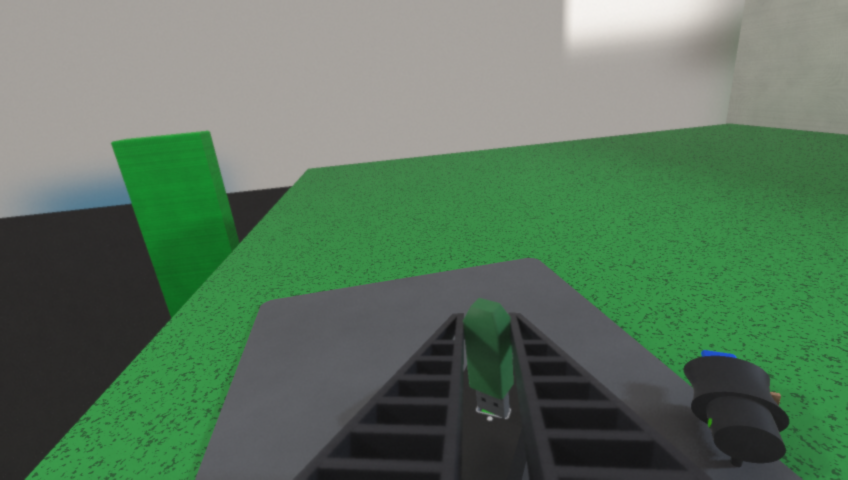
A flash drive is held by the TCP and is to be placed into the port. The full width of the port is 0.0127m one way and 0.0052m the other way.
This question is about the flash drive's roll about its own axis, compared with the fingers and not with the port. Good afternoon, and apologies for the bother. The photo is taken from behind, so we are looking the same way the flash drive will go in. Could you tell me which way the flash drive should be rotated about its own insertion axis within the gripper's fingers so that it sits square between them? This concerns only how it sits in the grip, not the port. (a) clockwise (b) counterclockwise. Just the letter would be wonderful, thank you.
b

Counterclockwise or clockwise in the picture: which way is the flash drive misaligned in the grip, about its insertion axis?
clockwise

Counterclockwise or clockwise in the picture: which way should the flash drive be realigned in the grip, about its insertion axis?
counterclockwise

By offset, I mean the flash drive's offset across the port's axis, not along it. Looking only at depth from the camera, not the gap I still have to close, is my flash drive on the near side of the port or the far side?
It's on the near side.

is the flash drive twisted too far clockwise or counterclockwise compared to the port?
clockwise

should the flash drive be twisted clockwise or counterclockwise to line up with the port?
counterclockwise

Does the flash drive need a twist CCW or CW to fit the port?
It needs a 13° twist CCW.

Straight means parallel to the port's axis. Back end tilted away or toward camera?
toward
